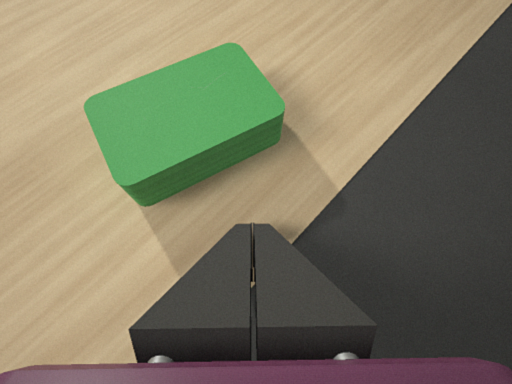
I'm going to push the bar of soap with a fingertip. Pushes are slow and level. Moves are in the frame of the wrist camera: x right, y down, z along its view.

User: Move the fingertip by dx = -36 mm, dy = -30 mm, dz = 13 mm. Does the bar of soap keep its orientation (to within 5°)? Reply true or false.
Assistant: false

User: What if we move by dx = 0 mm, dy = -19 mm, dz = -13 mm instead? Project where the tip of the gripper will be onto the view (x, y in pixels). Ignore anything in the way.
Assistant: (252, 190)

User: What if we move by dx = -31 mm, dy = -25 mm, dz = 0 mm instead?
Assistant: (180, 175)

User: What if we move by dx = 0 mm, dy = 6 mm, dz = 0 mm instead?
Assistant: (252, 247)

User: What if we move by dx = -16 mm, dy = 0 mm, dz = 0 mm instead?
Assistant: (214, 233)
